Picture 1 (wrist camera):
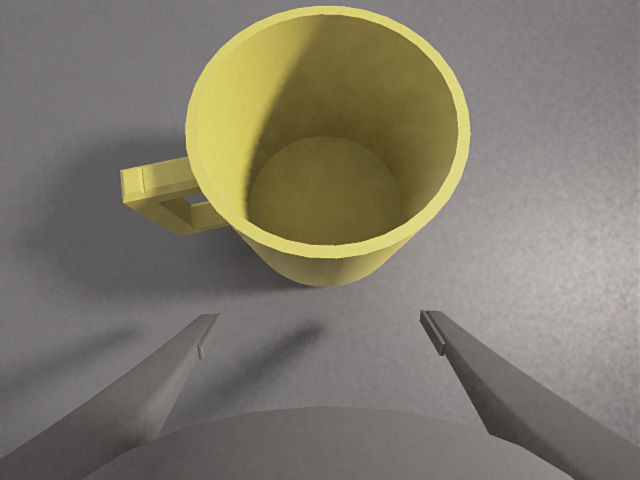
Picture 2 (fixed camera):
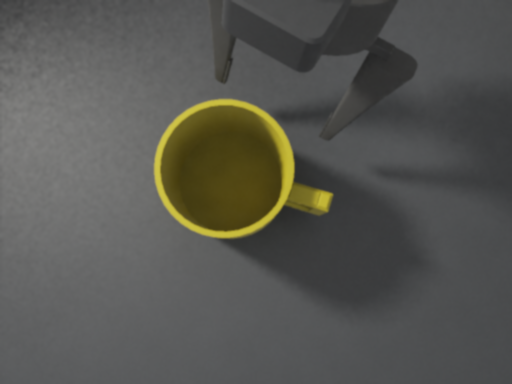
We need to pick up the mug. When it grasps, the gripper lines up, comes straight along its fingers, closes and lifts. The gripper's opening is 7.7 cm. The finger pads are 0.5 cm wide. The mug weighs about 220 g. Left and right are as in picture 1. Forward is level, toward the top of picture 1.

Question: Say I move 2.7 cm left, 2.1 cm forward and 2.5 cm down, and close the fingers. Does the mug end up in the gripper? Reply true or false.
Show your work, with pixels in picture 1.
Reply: Open fingertips: [184, 273] and [345, 271]
Their height above the table: 1.1 cm
Way in: a finger hits the mug at [348, 277].
Answer: false
